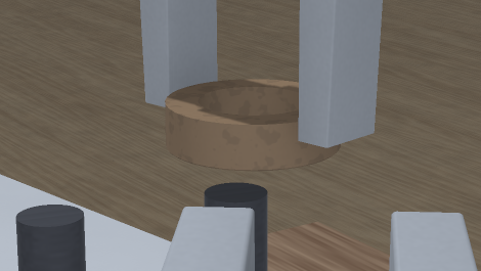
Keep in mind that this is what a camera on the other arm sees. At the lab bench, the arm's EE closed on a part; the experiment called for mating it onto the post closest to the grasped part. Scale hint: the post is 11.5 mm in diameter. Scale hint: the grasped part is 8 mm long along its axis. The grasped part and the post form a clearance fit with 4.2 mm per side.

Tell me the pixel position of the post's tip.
x=235, y=192
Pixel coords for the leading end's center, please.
x=253, y=144
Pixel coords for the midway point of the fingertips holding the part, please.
x=255, y=116
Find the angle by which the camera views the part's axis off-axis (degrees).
73.1 degrees
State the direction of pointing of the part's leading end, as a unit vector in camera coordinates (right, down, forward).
[-0.01, 0.96, 0.26]
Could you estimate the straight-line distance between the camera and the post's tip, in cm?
24.4 cm
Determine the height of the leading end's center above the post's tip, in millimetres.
8.6 mm
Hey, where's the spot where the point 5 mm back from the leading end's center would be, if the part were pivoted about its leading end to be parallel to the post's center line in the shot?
x=253, y=118
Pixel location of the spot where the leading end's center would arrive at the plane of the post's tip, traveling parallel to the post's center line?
x=253, y=189
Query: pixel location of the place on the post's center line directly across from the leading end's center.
x=235, y=146
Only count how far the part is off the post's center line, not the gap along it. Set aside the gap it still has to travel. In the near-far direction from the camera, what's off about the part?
It's too far from the camera.
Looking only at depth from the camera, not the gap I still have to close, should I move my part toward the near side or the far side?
Toward the near side.
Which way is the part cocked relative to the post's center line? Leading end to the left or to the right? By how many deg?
left, 0.1 degrees
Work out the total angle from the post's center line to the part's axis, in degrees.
0.3 degrees
